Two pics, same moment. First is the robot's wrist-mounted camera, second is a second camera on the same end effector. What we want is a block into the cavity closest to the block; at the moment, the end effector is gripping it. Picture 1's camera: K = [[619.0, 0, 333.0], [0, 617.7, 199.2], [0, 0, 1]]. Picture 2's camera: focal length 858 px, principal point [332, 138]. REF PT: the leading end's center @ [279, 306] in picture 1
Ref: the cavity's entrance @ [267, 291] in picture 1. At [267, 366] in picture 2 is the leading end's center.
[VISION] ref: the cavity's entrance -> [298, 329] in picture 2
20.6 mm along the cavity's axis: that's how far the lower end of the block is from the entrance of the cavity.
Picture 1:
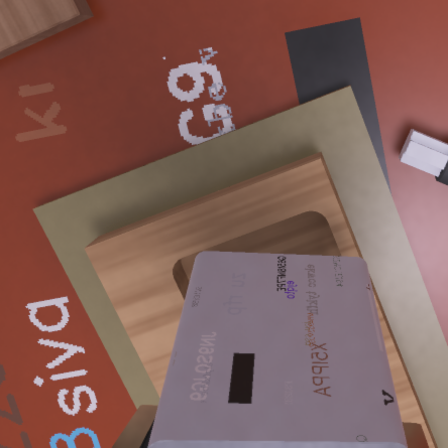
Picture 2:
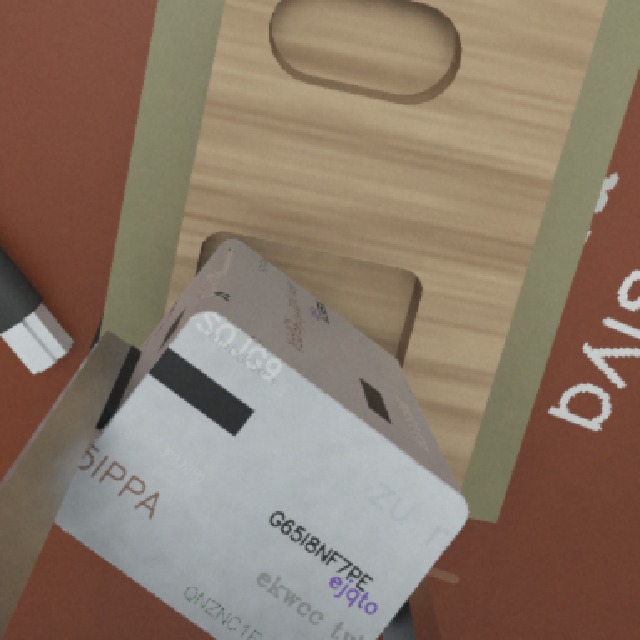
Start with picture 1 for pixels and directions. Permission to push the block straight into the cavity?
No. Swing the block's rear end 6 deg left and 11 deg towards the camera, pivoting on its leading end. Turn it 26 deg counterclockwise, as seen from its rear end. Move the block 5.0 mm left and 4.4 mm away from the camera. Then guide it straight in.
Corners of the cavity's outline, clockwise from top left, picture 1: [166, 263], [321, 205], [366, 318], [218, 370]
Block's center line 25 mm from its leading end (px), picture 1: [278, 358]
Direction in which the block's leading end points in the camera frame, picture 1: [-0.07, -0.44, 0.90]
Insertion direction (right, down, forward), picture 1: [0.00, -0.24, 0.97]
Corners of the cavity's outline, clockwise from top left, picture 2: [204, 227], [427, 273], [386, 425], [173, 382]
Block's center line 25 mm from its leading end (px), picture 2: [266, 402]
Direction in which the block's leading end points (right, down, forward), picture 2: [-0.06, -0.03, 1.00]
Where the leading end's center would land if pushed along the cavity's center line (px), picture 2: [273, 327]
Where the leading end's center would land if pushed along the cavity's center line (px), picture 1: [284, 282]
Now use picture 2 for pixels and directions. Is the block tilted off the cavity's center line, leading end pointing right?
No
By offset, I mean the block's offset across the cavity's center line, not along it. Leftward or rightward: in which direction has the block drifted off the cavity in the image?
Leftward
